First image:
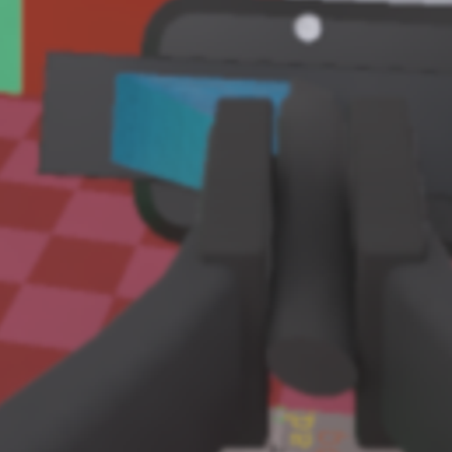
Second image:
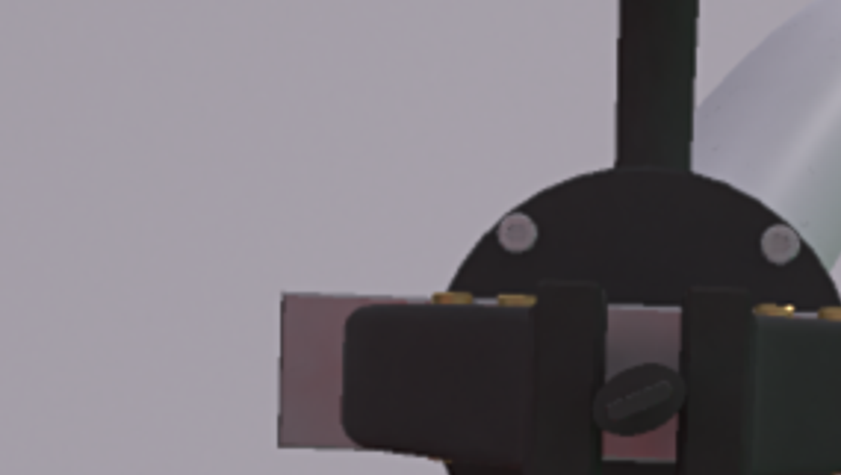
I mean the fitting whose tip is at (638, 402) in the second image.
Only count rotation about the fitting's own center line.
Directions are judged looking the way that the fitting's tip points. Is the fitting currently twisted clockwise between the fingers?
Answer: Yes
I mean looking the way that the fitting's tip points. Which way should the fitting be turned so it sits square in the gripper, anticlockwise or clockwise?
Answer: Anticlockwise
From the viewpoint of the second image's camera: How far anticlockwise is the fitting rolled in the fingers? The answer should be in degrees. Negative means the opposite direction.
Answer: 25.1
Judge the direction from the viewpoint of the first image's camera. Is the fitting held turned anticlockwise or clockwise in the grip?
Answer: Clockwise
